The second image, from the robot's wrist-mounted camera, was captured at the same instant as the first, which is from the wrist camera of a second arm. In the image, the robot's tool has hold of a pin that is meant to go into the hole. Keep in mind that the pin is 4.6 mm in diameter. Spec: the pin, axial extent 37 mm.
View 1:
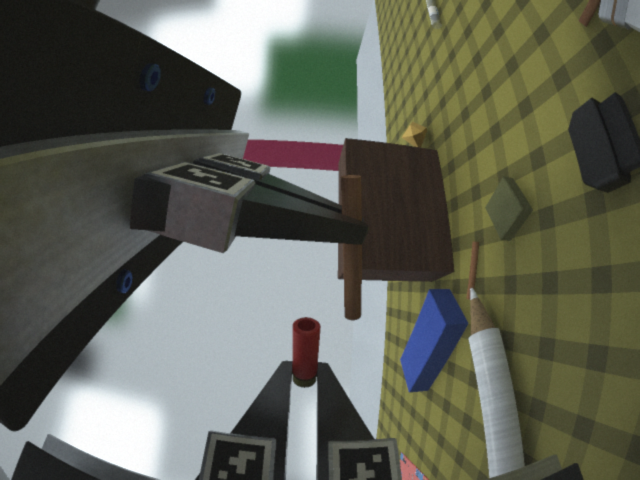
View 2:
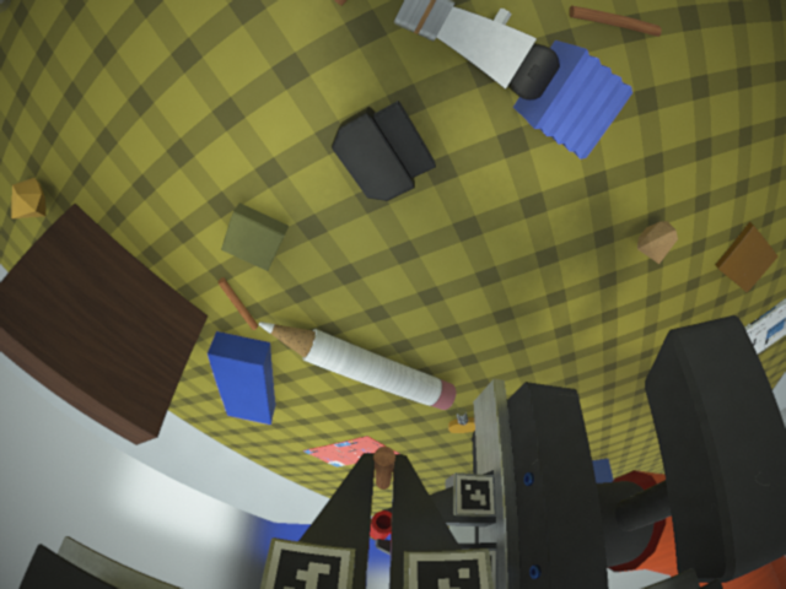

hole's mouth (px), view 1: (306, 325)
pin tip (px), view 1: (352, 315)
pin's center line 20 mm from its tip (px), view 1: (352, 246)
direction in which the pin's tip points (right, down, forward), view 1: [0.05, 0.94, 0.35]
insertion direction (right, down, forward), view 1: [-0.06, 0.91, 0.41]
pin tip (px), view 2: (383, 482)
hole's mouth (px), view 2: (383, 522)
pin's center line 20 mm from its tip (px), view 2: (383, 470)
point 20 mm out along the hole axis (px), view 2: (390, 510)
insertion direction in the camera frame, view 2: [-0.11, 0.70, 0.71]
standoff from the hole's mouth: 3 mm
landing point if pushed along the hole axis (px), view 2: (382, 484)
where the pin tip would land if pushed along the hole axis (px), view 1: (351, 323)
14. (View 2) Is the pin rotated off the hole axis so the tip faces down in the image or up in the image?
up
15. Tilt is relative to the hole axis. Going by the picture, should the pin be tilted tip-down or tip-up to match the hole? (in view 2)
tip-down
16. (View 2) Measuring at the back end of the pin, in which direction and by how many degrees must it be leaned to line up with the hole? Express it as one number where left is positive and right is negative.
-4°
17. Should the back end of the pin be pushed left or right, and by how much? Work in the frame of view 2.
Right, 4°
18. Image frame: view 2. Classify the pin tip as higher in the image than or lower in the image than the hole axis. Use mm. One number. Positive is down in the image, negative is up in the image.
-12
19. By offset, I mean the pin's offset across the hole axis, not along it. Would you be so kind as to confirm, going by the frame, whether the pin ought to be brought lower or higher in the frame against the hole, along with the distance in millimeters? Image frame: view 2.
Lower, 12 mm
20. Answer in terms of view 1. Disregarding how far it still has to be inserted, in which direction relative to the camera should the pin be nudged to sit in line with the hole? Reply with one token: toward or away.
toward
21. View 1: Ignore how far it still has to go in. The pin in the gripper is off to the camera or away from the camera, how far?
Away from the camera, 3 mm.
